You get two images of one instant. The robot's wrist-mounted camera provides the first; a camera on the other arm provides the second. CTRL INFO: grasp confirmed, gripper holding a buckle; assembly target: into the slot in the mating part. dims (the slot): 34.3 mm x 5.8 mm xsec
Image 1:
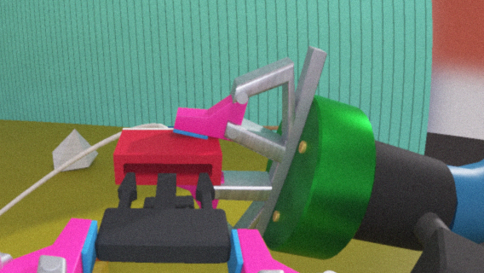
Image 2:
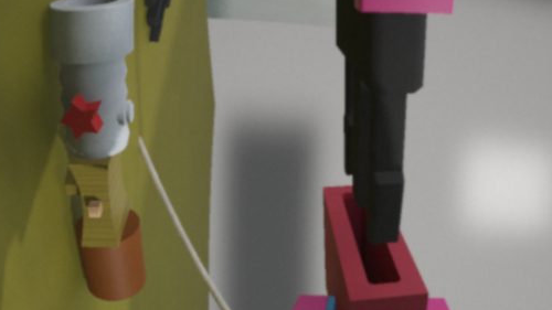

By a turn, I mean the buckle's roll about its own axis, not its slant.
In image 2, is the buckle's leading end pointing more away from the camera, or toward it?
away
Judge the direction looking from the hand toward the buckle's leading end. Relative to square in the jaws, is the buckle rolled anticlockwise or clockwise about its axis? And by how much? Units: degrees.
4° anticlockwise
